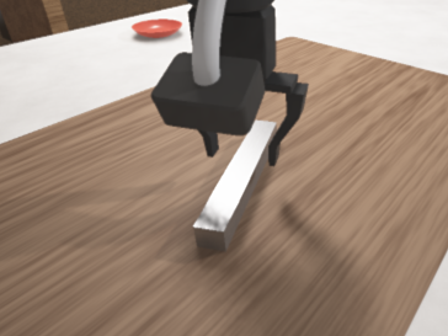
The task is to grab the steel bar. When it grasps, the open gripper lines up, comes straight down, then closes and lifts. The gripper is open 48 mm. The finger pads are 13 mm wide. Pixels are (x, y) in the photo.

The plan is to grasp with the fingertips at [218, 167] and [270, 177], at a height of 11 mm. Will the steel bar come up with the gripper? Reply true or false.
true
